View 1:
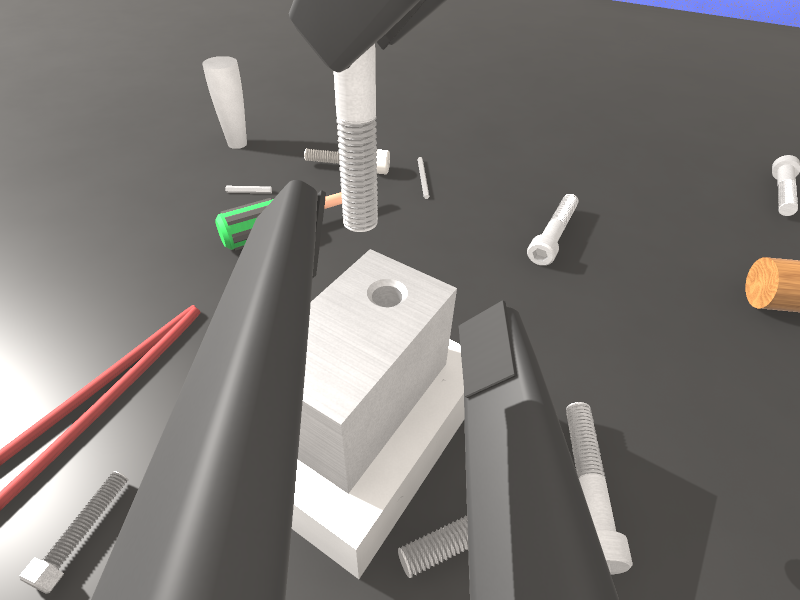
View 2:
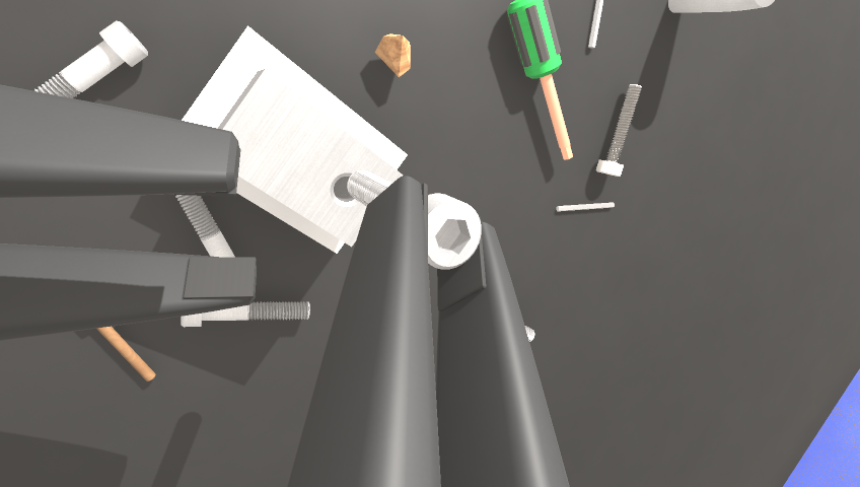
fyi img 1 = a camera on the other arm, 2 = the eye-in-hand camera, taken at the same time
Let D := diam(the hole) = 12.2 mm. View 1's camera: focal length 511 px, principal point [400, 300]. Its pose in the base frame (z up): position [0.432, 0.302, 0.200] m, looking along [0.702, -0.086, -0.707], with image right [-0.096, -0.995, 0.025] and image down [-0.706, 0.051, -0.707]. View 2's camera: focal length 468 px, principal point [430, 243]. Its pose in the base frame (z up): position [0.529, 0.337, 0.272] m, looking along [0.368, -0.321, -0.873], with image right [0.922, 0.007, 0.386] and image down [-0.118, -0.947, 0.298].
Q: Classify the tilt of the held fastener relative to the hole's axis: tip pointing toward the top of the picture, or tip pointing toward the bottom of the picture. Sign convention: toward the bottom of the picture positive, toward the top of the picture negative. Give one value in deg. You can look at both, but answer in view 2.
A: 0

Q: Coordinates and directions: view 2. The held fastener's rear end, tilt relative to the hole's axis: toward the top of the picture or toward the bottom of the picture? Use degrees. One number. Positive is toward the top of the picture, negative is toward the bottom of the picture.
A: 0

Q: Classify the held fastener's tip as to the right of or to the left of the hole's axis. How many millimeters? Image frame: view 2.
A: Left, 3 mm

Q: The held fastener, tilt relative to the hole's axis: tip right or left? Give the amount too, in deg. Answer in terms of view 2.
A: Left, 4°

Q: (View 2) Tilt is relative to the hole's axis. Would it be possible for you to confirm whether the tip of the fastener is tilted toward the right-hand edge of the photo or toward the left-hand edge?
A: It is tilted toward the left-hand edge.

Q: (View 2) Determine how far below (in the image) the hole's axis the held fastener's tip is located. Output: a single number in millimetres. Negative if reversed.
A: -10

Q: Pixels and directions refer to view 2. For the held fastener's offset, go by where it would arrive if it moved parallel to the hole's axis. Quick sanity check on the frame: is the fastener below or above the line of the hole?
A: Above
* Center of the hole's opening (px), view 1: [387, 292]
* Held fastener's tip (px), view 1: [360, 223]
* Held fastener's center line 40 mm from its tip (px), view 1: [355, 105]
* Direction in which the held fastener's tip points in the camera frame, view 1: [-0.02, 0.75, 0.66]
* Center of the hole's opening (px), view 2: [347, 190]
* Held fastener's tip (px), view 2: [361, 184]
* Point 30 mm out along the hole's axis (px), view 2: [364, 204]
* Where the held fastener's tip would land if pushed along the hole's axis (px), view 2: [340, 169]
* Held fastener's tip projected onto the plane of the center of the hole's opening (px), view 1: [363, 298]
